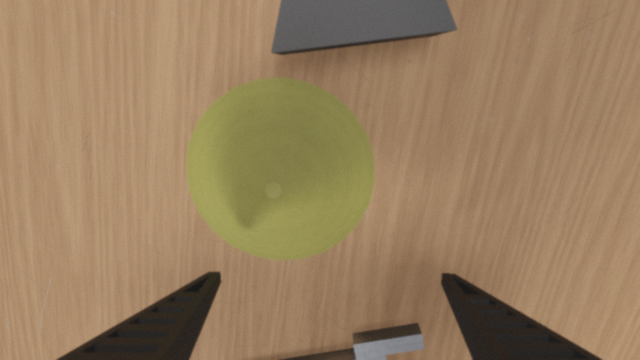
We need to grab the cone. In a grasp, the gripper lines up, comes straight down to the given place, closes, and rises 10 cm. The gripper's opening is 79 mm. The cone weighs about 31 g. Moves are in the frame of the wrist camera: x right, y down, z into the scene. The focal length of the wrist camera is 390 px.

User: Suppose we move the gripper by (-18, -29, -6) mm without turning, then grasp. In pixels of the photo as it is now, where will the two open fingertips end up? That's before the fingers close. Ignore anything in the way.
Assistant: (165, 198) and (395, 198)

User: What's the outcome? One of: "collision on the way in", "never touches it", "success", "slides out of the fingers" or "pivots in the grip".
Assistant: never touches it

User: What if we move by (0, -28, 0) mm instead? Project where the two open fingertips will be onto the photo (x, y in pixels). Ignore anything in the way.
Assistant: (220, 197) and (441, 198)
